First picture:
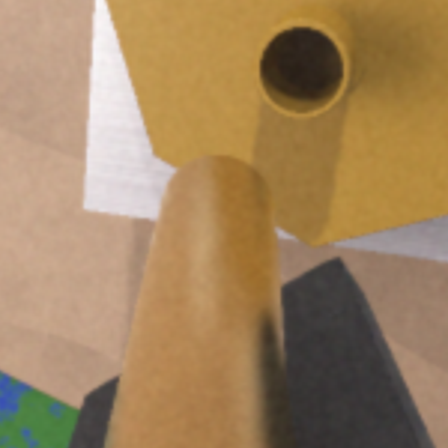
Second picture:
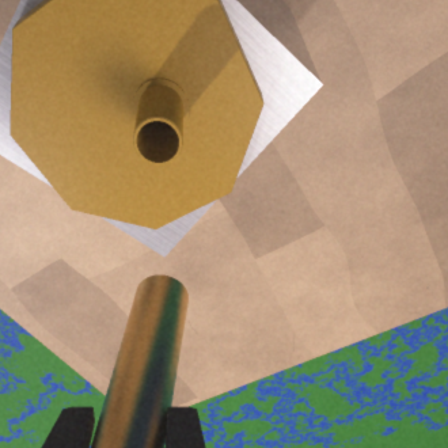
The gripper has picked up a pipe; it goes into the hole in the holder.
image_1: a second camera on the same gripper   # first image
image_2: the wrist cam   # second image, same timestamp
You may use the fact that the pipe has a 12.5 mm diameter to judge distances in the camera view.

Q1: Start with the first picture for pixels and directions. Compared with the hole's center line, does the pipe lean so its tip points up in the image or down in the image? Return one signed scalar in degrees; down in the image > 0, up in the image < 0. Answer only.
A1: -1.3
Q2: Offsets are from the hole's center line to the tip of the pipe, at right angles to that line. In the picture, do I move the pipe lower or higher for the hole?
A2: Move it higher in the picture.
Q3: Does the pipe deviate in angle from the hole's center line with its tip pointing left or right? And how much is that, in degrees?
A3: 7.2° left
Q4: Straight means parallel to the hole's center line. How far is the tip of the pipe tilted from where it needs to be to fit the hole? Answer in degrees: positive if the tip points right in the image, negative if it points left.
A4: -7.2°
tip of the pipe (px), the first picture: (217, 211)
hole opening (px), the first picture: (301, 70)
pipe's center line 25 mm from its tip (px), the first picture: (212, 288)
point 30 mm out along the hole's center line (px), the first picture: (285, 99)
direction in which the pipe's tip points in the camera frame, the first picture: [-0.02, -0.42, 0.91]
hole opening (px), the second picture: (158, 142)
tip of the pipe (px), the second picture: (162, 297)
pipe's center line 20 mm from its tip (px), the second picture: (149, 354)
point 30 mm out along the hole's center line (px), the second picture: (153, 189)
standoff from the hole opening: 81.2 mm
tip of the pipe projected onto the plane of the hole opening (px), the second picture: (170, 137)
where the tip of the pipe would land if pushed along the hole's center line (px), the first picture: (284, 92)
